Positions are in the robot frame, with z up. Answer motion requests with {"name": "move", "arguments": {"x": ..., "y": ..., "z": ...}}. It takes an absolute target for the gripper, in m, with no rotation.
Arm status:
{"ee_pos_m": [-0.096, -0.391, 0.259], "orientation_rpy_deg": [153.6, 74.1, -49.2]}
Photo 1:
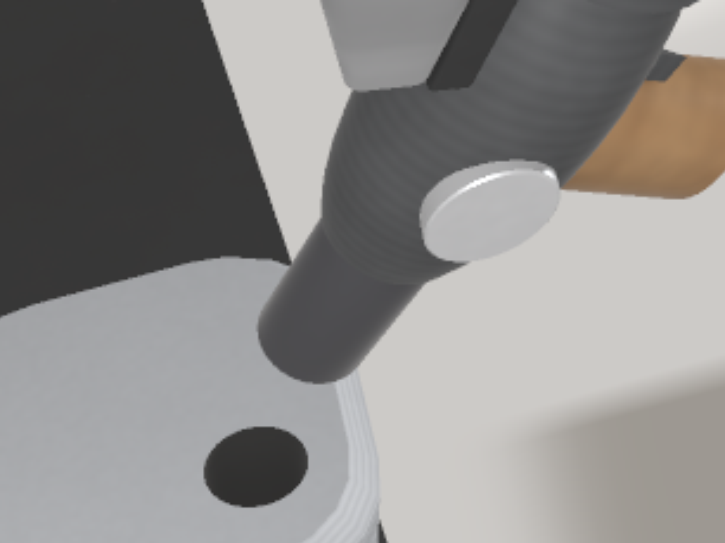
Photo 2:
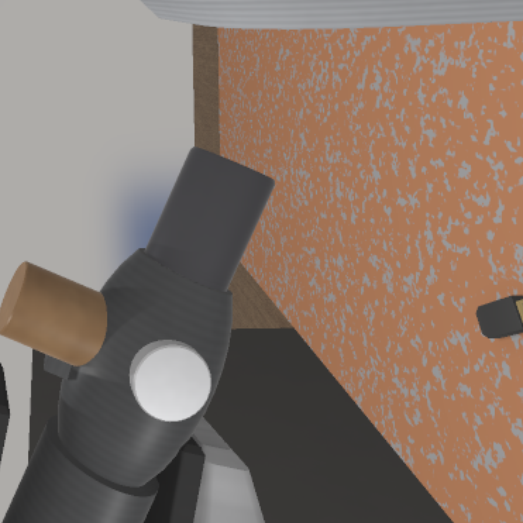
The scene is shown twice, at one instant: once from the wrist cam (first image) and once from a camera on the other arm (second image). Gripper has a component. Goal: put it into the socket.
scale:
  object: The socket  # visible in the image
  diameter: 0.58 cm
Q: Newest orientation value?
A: [153.6, 74.1, -49.2]
